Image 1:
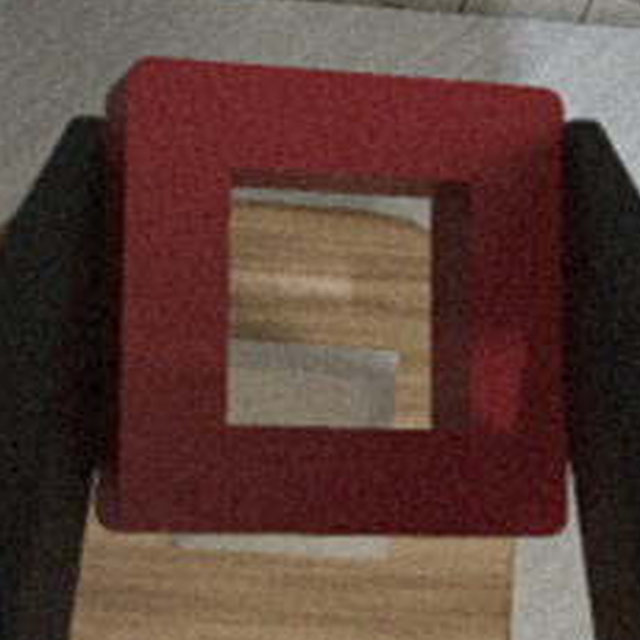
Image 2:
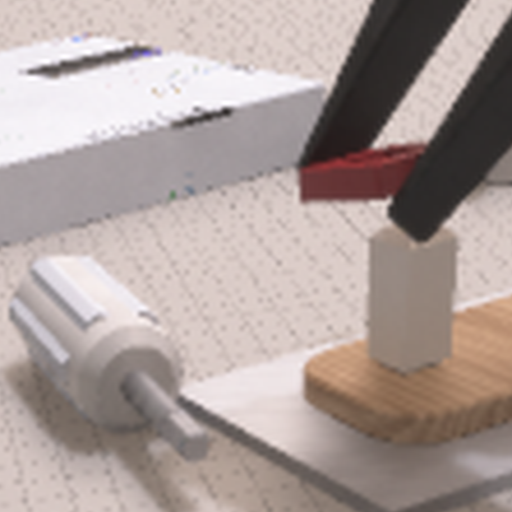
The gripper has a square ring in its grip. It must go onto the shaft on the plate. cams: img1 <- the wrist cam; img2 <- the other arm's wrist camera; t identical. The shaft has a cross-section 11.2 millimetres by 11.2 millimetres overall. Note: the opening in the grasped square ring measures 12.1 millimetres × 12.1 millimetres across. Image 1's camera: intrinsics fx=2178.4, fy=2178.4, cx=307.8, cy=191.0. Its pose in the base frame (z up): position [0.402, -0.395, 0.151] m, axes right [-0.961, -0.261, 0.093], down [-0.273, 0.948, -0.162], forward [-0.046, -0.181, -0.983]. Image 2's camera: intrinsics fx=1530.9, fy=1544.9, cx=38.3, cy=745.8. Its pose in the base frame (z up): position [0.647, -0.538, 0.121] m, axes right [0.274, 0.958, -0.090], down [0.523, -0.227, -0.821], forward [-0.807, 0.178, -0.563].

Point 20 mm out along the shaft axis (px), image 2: x=419, y=109
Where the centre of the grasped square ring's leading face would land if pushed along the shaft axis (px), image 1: x=302, y=328
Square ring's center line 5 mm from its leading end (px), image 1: x=347, y=300
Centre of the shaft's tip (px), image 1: x=292, y=446
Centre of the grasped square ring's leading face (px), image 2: x=387, y=188
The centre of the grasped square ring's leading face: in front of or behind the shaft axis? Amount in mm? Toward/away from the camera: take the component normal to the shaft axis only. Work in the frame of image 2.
In front, 3.9 mm
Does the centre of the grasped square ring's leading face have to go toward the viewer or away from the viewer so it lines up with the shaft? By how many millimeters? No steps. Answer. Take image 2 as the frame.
Away, 3.9 mm
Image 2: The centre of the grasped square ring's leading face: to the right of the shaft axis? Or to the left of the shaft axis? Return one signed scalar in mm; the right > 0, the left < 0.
-5.0
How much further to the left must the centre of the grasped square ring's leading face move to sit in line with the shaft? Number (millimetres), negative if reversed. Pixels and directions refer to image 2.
-5.0
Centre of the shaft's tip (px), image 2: x=414, y=227
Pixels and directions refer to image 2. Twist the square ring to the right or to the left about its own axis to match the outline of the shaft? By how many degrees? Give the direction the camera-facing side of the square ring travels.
Left, 3°
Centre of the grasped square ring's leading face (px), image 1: x=316, y=312
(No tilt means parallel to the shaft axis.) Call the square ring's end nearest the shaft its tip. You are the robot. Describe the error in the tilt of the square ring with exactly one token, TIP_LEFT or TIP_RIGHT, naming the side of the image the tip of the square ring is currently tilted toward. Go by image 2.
TIP_RIGHT
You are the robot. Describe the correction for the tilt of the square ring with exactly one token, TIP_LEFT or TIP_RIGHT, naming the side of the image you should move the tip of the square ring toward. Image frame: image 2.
TIP_LEFT
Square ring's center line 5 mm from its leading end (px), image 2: x=384, y=158
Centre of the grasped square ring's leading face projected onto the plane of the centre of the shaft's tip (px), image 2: x=385, y=234
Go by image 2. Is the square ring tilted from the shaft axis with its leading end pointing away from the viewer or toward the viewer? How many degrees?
Toward, 9°
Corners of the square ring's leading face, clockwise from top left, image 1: x=103, y=79, x=520, y=110, x=524, y=539, x=92, y=533
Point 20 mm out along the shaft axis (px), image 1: x=331, y=424
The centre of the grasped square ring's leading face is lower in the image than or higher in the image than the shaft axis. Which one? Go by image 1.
Higher
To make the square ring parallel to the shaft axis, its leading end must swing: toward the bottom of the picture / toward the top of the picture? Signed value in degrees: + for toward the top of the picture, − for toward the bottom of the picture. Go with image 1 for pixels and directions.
0
